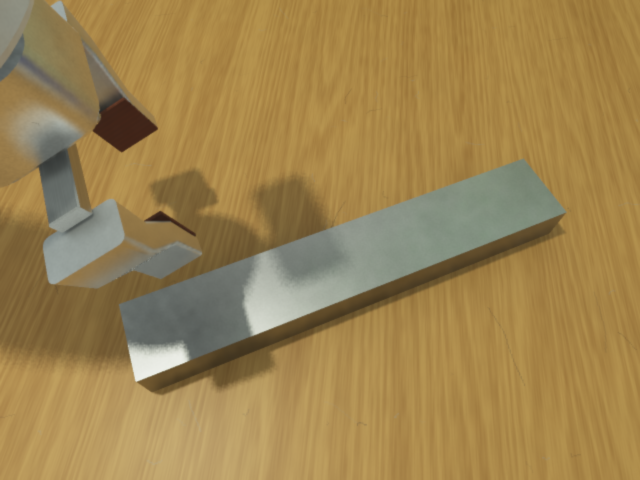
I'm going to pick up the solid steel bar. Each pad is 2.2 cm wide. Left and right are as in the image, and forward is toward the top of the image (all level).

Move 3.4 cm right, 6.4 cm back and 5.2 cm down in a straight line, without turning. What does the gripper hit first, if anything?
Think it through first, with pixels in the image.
Path of the gripper's tip: (156, 190) to (235, 358)
Height above the table: 6.3 cm to 1.1 cm
After 7.4 cm, a finger hits the solid steel bar at (177, 283).
Answer: The solid steel bar
